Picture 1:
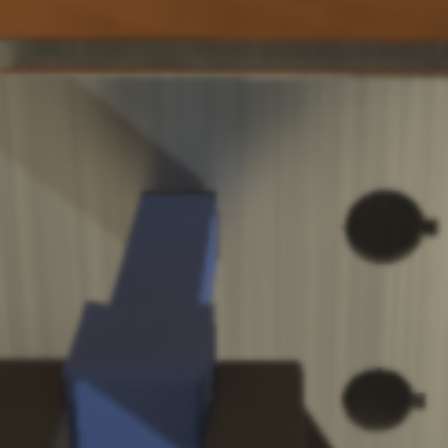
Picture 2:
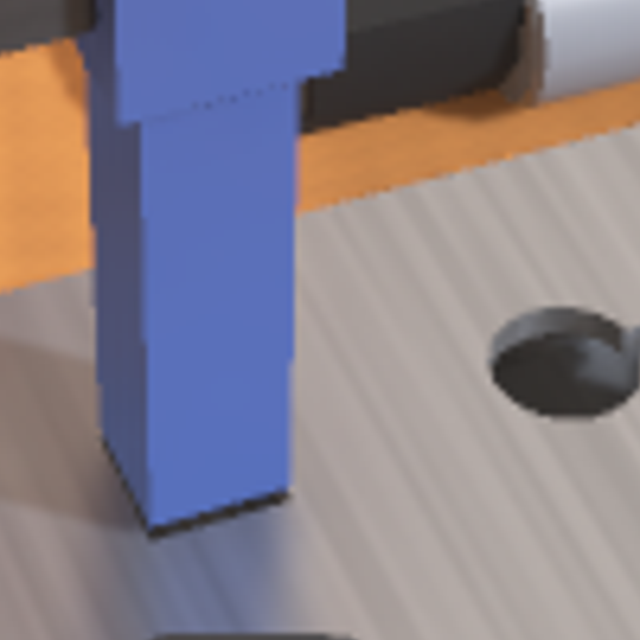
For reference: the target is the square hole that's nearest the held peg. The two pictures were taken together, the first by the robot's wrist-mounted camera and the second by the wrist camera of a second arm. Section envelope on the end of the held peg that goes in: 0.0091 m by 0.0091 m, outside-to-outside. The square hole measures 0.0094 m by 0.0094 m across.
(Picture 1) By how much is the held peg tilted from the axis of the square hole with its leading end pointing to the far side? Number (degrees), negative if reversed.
0
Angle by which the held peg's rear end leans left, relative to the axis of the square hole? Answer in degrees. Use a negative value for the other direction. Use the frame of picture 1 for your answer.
0
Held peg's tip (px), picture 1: (178,228)
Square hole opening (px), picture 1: (179,226)
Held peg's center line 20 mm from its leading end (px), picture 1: (165,297)
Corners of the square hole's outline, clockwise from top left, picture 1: (140,190), (217,190), (218,261), (143,260)
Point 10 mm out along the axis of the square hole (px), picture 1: (173,257)
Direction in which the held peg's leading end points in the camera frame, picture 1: [0.01, -0.43, 0.90]
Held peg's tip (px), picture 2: (194,455)
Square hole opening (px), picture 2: (195,467)
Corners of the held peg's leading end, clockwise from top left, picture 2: (99,424), (236,385), (290,487), (150,527)
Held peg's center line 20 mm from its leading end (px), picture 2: (191,219)
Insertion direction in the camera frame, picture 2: [-0.03, 0.67, 0.74]
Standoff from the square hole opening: 1.1 mm
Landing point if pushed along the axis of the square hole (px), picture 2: (194,467)
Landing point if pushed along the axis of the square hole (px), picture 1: (179,225)
